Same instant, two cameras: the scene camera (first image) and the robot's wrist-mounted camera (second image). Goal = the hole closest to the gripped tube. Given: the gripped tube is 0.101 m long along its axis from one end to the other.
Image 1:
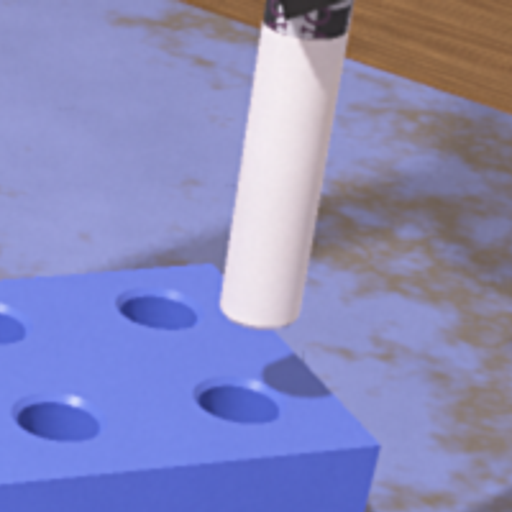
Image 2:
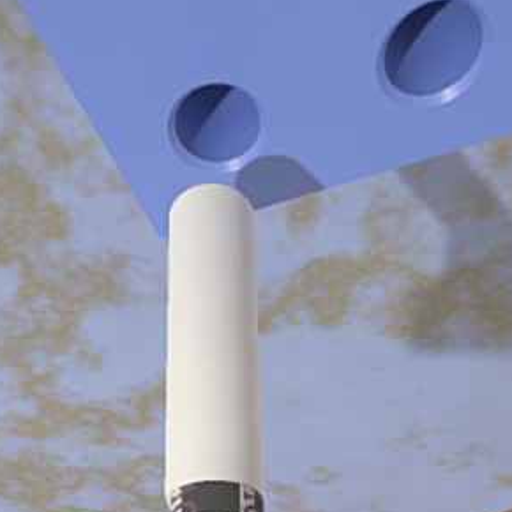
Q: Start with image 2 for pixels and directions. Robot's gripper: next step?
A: Tilt the gripped tube's tail end 2° to the far side, pivoting on its leading end. Move the gripped tube 1.0 mm right. Then push it straight in.
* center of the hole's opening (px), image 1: x=240, y=399
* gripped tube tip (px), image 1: x=258, y=313
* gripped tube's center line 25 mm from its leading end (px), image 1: x=281, y=174
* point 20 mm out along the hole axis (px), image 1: x=261, y=295
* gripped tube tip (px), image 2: x=211, y=215
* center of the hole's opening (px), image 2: x=217, y=130
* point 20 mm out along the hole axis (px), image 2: x=218, y=231
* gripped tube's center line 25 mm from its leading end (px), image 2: x=213, y=349
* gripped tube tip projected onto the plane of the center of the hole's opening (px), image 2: x=211, y=130
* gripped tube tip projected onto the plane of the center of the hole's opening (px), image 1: x=240, y=402

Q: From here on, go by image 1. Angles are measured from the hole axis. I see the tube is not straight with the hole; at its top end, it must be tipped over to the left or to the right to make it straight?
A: It must be tipped to the right.
